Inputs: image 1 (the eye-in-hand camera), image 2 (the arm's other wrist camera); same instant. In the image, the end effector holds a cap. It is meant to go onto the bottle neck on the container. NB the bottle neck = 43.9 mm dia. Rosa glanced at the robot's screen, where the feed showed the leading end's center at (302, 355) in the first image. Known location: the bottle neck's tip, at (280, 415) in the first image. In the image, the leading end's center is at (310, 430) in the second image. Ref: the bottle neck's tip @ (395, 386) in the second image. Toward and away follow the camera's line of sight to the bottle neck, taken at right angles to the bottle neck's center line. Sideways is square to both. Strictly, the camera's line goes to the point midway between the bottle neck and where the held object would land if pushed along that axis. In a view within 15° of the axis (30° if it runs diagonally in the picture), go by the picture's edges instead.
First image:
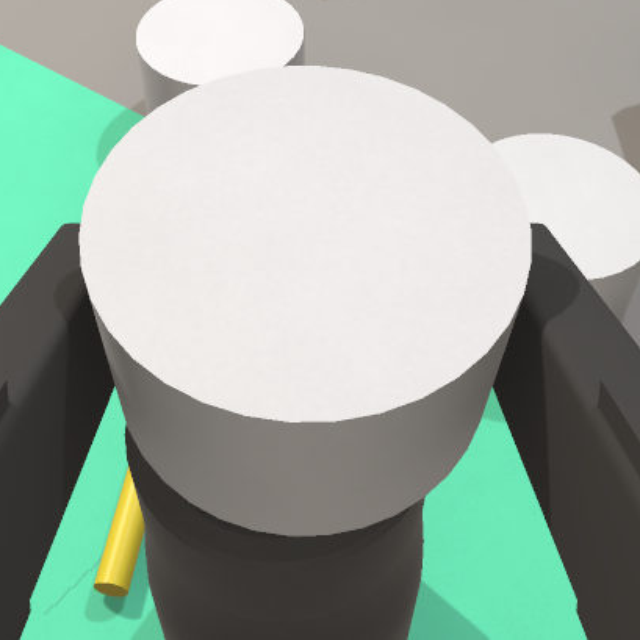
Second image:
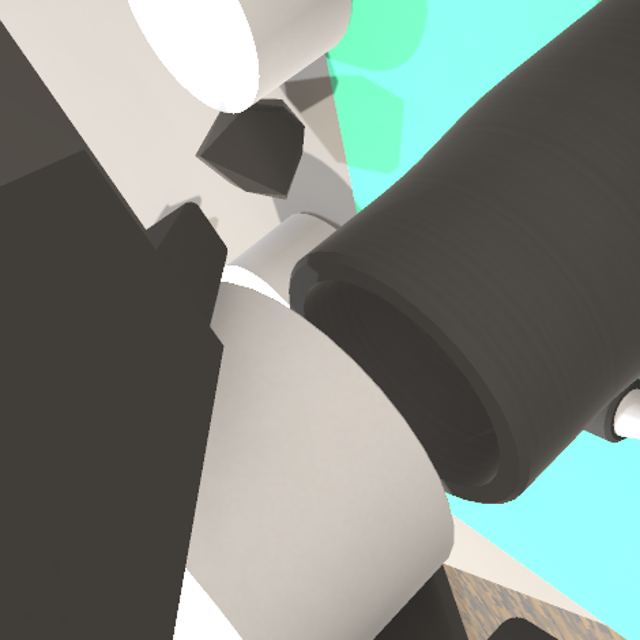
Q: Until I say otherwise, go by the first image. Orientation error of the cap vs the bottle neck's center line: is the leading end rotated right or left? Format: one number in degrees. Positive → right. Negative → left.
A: -1

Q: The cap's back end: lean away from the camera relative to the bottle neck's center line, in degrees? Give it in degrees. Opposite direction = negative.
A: -4

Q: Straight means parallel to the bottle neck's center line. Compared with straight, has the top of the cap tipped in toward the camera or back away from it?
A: It has tipped 4 degrees in toward the camera.

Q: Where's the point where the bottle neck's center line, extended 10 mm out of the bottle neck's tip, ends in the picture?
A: (279, 376)

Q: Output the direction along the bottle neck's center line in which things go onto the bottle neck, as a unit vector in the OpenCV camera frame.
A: [0.00, 0.67, 0.74]

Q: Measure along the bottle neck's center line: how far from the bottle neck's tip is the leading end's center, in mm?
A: 13.5 mm

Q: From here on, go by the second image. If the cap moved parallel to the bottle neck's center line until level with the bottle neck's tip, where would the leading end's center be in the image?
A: (379, 368)

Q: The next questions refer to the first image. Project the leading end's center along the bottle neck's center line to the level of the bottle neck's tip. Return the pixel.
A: (302, 409)

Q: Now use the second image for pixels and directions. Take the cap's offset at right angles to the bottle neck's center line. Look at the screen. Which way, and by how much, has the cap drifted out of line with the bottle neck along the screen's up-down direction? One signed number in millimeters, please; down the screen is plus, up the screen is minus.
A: -3.3 mm

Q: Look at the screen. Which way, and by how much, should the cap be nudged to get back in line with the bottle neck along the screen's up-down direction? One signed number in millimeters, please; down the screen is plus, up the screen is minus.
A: +3.3 mm
